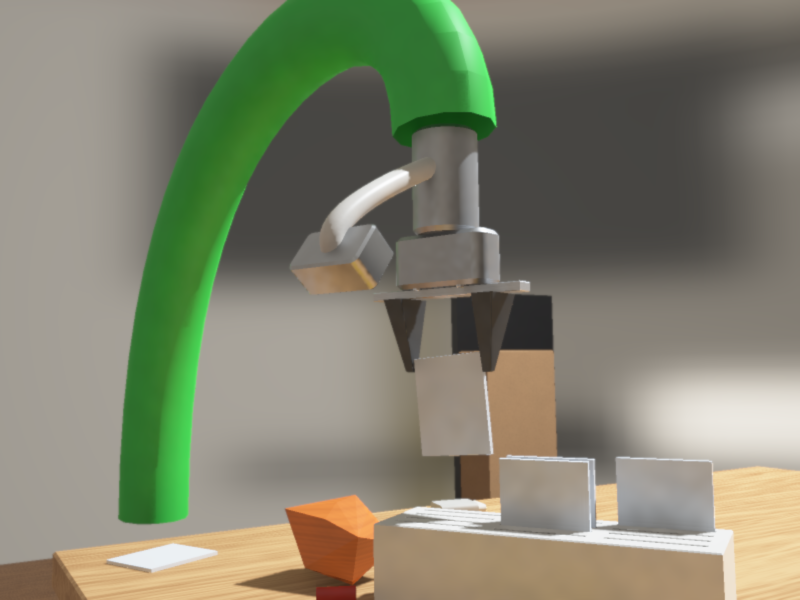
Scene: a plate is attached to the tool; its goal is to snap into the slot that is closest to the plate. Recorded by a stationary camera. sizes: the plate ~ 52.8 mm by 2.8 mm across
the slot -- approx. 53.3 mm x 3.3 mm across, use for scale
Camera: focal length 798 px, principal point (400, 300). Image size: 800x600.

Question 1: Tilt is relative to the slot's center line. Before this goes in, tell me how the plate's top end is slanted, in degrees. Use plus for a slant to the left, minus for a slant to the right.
+4°
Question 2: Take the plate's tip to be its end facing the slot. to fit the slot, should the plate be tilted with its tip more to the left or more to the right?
left
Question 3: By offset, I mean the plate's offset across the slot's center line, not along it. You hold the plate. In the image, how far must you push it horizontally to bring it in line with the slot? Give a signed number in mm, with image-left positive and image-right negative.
-2 mm
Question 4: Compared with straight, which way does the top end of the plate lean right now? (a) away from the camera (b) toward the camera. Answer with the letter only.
a
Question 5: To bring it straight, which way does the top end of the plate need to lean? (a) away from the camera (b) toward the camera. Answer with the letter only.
b
